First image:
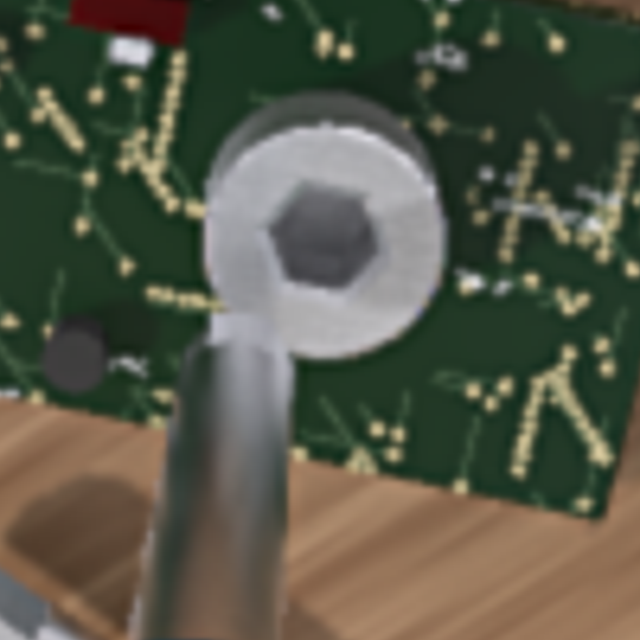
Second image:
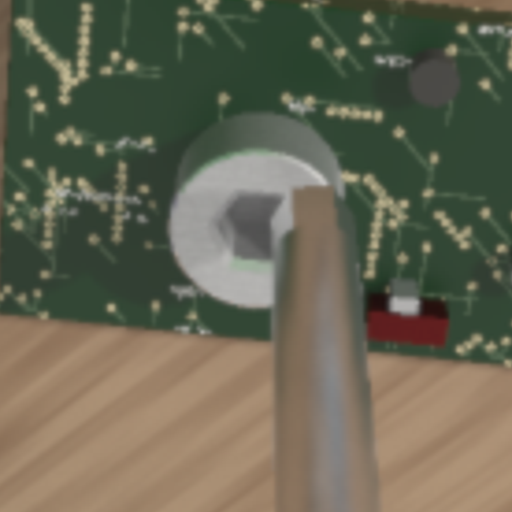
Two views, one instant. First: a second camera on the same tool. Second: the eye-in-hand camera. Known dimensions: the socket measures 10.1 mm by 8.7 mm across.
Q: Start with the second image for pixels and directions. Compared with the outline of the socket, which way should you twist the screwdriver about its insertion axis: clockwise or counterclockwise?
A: Twist it clockwise.
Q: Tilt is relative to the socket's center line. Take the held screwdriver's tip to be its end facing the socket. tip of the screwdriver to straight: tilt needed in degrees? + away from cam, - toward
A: +3°
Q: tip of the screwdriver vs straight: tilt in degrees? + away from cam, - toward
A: -3°
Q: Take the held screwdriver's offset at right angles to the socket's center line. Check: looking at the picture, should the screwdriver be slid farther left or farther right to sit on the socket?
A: Farther left
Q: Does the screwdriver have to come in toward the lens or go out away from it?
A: out
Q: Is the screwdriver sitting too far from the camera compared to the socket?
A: No
